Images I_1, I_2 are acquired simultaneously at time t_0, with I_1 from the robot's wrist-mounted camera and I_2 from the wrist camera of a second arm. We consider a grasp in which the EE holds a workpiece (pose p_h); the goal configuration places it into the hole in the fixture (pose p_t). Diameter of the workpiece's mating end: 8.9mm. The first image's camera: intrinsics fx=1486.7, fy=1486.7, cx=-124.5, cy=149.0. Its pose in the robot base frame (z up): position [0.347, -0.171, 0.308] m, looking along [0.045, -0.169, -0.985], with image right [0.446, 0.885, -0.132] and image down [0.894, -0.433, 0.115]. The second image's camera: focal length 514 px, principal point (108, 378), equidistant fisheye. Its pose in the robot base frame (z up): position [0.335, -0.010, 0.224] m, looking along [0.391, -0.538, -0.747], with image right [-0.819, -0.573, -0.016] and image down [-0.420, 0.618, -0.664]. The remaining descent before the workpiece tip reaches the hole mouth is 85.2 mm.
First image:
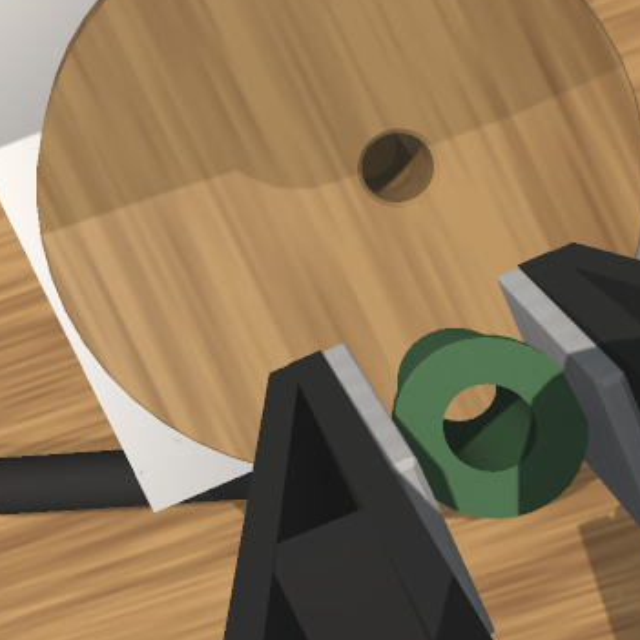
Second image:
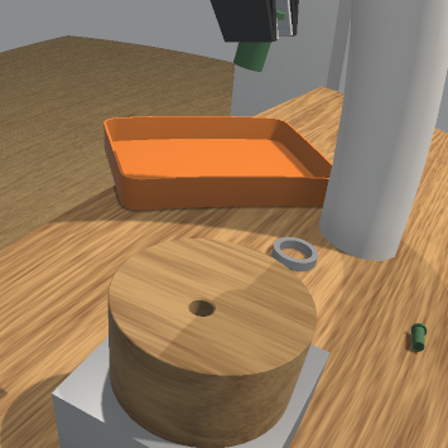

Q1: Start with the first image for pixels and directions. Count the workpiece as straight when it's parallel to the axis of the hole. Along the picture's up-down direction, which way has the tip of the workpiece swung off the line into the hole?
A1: Downward

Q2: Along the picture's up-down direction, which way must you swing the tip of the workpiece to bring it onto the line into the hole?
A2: Upward

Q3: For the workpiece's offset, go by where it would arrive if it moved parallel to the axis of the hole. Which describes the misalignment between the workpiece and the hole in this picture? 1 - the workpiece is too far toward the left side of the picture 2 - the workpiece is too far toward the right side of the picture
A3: 1

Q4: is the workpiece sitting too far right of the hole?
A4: no

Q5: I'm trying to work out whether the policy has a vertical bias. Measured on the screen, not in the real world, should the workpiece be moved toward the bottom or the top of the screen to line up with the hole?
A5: Top

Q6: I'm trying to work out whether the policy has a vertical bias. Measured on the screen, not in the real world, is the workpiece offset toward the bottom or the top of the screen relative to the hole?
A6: Bottom

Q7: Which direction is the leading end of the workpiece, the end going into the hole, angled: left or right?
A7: right

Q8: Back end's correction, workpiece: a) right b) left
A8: a

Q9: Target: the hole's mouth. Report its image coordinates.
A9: (398, 168)

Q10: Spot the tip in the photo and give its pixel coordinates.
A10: (456, 384)

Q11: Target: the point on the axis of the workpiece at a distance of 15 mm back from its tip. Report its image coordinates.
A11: (481, 416)

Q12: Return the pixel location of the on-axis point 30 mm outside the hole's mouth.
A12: (455, 202)

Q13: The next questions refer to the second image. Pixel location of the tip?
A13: (247, 66)

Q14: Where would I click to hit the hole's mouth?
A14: (201, 306)

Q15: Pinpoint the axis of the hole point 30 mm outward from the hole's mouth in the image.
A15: (210, 237)

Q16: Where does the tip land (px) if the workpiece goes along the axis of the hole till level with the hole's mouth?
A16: (218, 287)

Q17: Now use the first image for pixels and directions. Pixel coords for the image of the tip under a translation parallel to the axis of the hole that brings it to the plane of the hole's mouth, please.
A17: (297, 213)

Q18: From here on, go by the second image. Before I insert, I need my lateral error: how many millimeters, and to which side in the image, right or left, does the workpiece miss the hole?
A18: 5.3 mm, right

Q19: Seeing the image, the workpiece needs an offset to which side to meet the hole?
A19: The left
